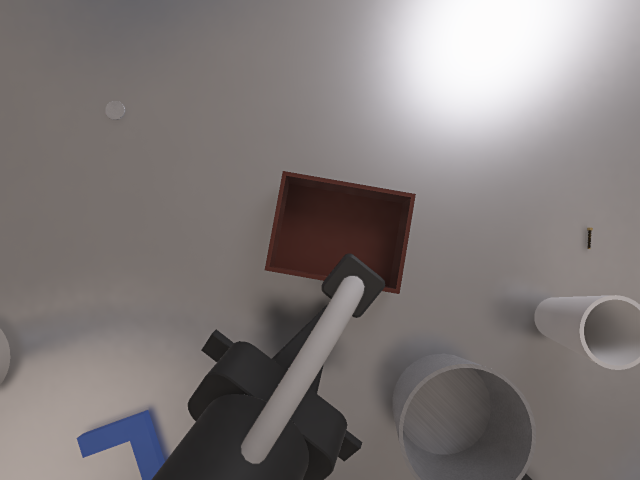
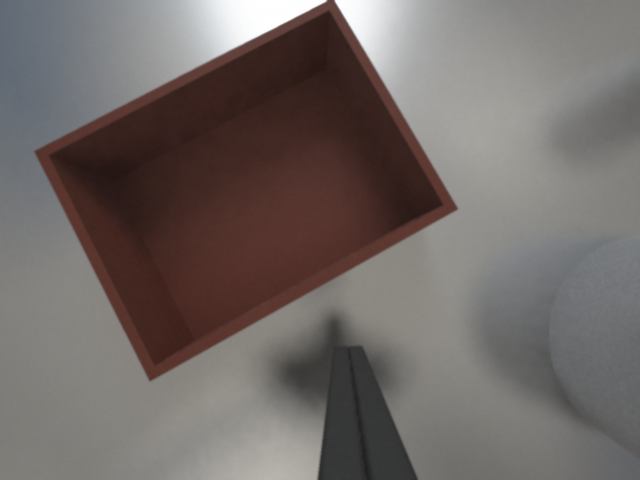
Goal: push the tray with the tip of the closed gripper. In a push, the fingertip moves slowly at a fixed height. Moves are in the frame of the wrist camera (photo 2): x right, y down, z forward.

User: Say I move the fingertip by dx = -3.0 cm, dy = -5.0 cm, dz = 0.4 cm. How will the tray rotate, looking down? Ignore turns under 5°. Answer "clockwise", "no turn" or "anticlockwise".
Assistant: no turn

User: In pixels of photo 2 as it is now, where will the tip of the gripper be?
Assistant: [268, 225]

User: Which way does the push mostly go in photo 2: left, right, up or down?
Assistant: up
